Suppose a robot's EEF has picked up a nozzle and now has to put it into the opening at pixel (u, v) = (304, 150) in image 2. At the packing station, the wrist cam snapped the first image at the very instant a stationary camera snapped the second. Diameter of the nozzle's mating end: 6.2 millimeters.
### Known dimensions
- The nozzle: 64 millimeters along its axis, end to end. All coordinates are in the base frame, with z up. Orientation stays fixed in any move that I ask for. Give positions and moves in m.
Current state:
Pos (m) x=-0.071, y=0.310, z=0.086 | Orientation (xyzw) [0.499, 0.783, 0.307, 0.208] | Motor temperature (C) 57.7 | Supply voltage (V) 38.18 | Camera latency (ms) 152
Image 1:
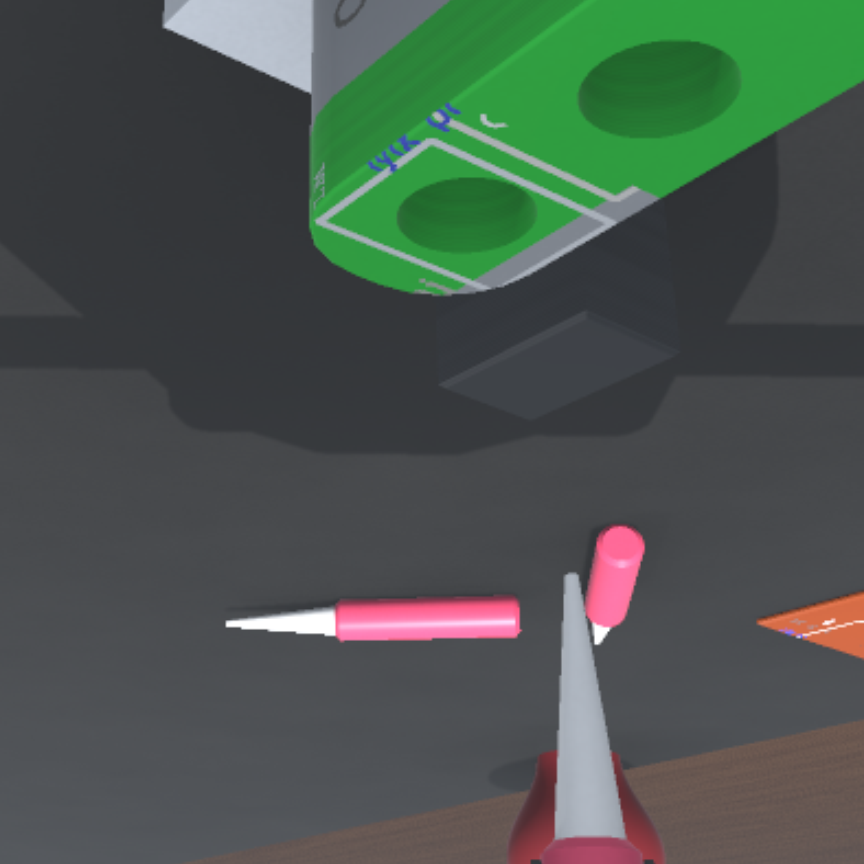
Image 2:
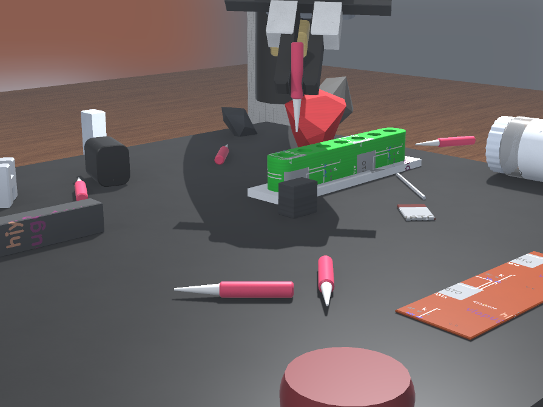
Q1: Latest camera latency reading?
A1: 152 ms
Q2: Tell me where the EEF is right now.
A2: x=-0.071, y=0.310, z=0.086
